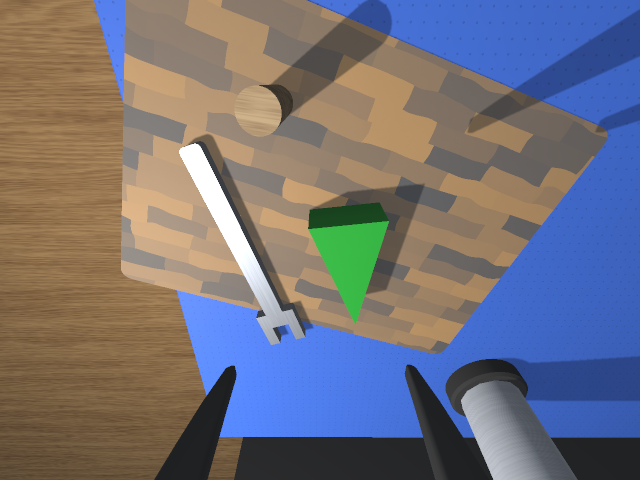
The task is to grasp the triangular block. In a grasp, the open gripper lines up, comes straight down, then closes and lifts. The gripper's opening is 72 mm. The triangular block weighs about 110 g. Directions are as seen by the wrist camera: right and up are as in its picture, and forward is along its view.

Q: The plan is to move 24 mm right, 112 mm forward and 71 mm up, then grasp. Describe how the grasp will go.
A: It's held firmly, and lifts cleanly.

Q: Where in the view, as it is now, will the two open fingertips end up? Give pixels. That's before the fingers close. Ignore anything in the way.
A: (305, 220) and (394, 220)

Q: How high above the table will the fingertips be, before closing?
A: 21 mm

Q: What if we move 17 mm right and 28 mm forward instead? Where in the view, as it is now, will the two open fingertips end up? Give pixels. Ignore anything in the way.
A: (283, 346) and (421, 345)

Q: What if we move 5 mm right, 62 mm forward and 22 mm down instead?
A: (271, 361) and (384, 360)

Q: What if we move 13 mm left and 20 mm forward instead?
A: (220, 352) and (366, 351)

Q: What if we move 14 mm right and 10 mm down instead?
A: (267, 393) and (437, 392)
